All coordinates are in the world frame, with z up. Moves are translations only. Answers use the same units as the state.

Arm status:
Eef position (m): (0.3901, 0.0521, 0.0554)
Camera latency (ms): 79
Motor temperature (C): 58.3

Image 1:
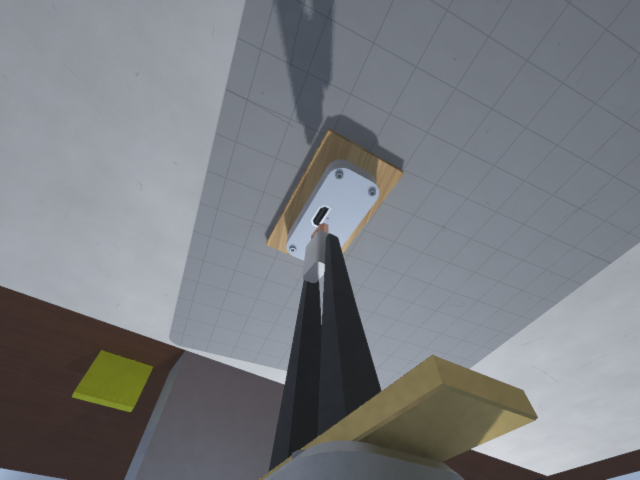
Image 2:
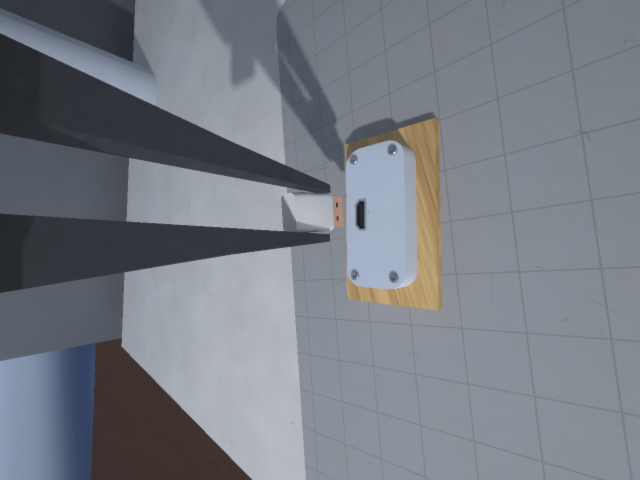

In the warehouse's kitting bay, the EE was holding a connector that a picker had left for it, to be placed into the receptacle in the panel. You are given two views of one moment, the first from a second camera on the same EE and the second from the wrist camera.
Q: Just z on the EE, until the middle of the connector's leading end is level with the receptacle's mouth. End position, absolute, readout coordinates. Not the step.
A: (0.3901, 0.0521, 0.0385)
